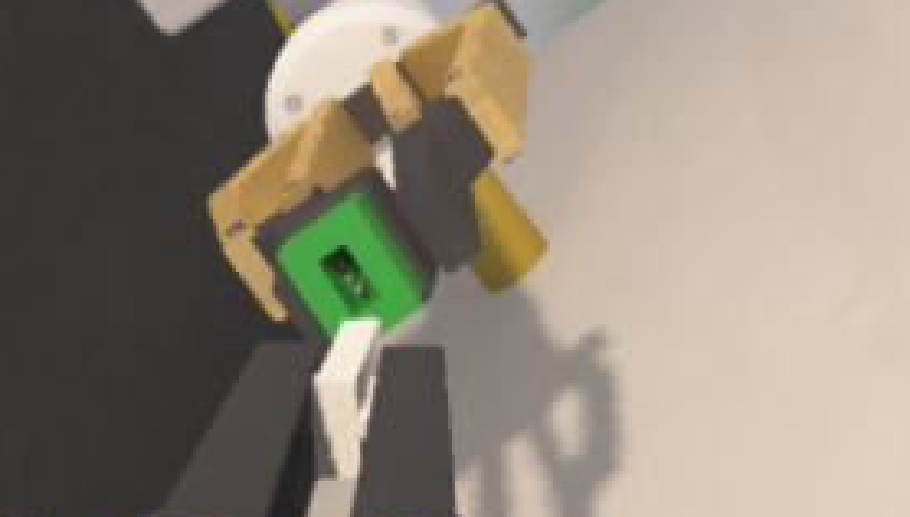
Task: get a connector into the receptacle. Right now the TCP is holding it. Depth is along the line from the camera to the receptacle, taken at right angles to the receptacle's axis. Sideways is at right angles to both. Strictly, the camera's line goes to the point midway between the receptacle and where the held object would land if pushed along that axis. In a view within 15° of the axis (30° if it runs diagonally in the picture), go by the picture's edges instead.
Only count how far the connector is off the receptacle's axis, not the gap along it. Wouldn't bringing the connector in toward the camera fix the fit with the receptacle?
No
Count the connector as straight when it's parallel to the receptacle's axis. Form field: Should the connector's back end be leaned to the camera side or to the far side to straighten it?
The back end should be leaned 8.0° to the camera side.
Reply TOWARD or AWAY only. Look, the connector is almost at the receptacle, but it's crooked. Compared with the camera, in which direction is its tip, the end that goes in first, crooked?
TOWARD
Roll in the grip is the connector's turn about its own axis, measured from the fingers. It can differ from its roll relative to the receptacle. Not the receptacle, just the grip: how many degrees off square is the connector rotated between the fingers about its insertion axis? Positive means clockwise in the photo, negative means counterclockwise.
-6.1°
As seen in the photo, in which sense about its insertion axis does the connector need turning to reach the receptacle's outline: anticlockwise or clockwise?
anticlockwise
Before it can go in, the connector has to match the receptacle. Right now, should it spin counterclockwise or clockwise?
counterclockwise
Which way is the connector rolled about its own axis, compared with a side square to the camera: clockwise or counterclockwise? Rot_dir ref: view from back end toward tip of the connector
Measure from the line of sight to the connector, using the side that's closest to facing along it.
counterclockwise
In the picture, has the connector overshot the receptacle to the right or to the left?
It has overshot to the right.
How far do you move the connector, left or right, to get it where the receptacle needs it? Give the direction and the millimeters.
6.6 mm left
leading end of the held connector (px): (364,356)
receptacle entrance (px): (349,280)
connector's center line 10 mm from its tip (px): (348,395)
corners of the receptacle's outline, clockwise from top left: (316,261), (344,242), (381,298), (353,317)
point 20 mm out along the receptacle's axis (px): (328,320)
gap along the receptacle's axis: 36.7 mm
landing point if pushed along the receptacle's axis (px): (394,275)
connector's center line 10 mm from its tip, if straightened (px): (353,386)
